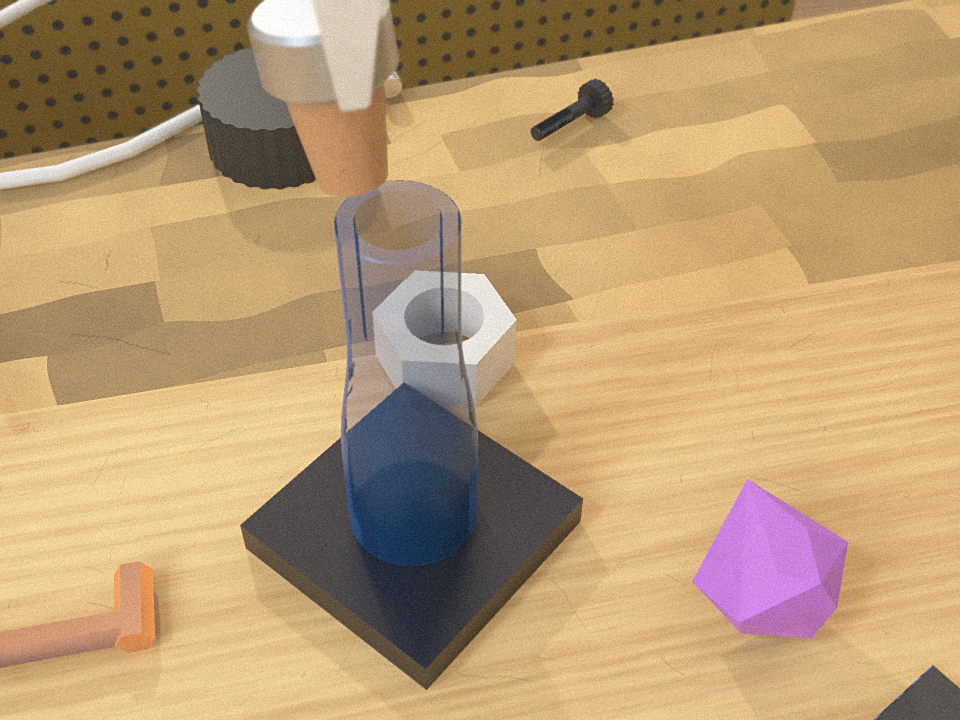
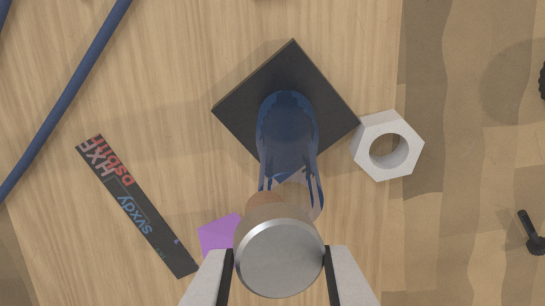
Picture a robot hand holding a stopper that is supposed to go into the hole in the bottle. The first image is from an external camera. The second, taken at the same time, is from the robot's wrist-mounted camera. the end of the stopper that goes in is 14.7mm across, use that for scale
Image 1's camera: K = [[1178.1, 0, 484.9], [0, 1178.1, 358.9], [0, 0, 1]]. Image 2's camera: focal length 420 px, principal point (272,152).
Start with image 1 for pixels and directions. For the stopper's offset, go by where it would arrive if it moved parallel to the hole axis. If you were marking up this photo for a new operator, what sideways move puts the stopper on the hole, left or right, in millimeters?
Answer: Right, 6.8 mm
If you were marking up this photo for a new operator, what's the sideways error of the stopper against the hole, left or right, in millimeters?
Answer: Left, 6.8 mm
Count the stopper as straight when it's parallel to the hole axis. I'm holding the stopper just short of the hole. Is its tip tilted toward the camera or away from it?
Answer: Toward the camera.
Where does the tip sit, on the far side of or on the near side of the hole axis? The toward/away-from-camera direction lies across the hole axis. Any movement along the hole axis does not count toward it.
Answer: near side
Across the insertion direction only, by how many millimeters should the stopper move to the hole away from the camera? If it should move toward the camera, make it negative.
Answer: +8.3 mm
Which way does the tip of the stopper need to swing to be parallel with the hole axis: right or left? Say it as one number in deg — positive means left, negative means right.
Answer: 6
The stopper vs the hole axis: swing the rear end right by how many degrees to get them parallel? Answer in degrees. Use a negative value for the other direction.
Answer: 6
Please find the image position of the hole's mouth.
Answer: (397,219)
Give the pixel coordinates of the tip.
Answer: (353,177)
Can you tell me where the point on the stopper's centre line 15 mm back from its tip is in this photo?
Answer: (335,91)
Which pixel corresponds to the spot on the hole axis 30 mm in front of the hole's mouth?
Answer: (389,72)
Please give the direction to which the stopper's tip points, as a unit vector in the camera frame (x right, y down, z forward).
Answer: [0.11, 0.76, 0.64]
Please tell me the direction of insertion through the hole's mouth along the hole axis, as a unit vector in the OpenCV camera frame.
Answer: [-0.01, 0.67, 0.74]
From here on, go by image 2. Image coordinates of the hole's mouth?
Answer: (290,202)
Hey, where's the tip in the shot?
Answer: (264,208)
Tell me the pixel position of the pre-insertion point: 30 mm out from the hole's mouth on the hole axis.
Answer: (293,259)
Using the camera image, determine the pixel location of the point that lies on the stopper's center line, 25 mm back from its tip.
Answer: (279,254)
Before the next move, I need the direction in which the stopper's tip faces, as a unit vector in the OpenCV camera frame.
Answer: [-0.15, -0.30, 0.94]
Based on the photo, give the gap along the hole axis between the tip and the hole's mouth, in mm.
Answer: 16.4 mm
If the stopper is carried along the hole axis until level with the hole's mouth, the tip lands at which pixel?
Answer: (266,182)
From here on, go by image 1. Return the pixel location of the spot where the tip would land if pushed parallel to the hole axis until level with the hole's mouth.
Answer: (360,254)
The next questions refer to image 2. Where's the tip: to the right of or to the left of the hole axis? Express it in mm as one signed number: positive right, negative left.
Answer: -7.7
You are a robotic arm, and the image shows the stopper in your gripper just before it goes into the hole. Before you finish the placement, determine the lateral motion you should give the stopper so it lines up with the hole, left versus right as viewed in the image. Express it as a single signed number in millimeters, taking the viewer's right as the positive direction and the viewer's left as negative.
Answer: +7.7 mm
